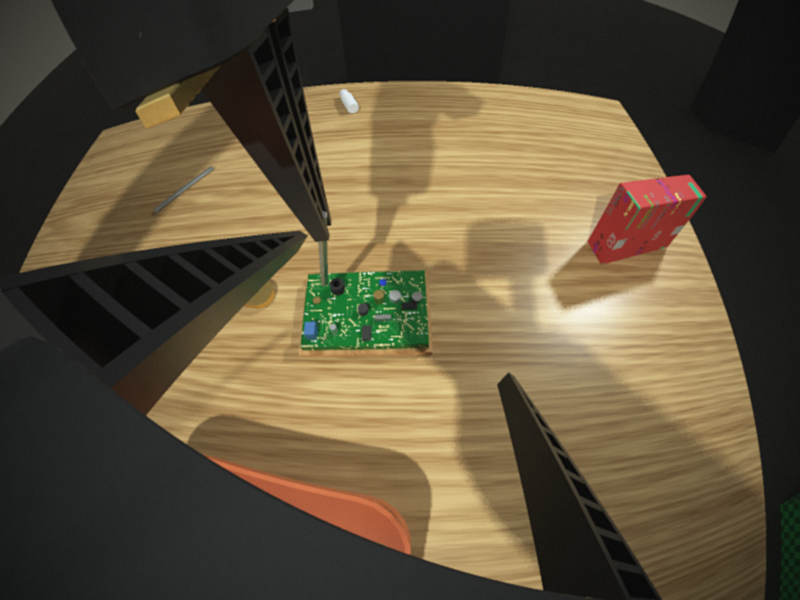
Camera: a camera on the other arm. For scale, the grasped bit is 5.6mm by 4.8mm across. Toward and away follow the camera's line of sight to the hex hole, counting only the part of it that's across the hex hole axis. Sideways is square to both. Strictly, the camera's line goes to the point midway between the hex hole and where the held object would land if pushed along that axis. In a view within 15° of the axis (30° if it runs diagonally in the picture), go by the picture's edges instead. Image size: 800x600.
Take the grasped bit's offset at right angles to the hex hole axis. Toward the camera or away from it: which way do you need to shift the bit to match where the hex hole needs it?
Away
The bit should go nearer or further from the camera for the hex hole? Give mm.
Further, 4.8 mm.
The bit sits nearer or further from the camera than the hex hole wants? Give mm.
Nearer, 4.8 mm.
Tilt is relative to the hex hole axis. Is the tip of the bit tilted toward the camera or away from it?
away
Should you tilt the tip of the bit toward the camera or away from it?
toward
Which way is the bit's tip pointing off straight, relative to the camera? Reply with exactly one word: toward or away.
away
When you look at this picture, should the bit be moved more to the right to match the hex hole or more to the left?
right
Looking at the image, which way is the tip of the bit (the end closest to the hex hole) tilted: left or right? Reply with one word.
left
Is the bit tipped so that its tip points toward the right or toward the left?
Its tip points toward the left.
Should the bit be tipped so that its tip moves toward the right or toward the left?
Its tip should move toward the right.
